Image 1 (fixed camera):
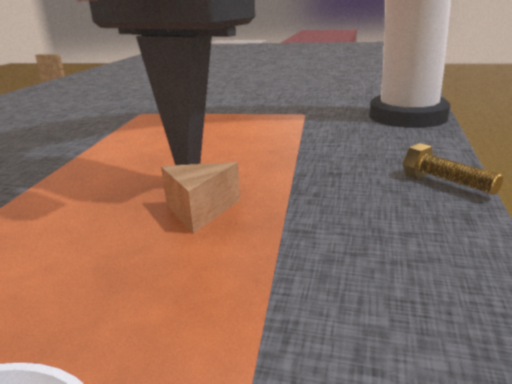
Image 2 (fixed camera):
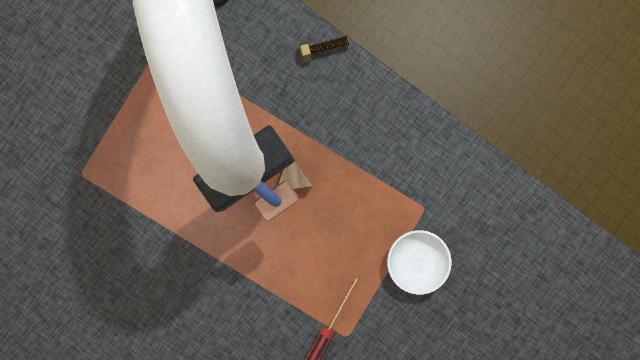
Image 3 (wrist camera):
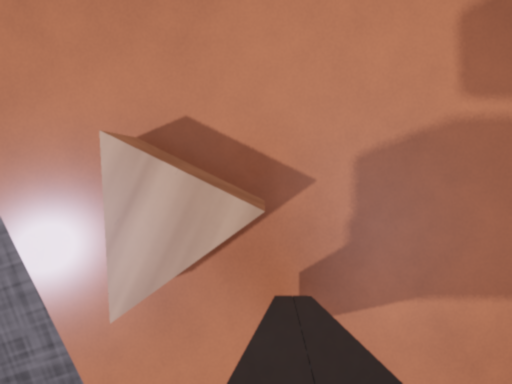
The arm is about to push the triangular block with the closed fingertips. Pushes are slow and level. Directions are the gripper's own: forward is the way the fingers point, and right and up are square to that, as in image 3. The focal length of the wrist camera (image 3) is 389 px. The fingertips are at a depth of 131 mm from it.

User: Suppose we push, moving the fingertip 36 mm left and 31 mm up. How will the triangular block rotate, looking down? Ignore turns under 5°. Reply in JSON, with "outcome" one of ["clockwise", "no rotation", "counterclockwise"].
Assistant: {"outcome": "no rotation"}
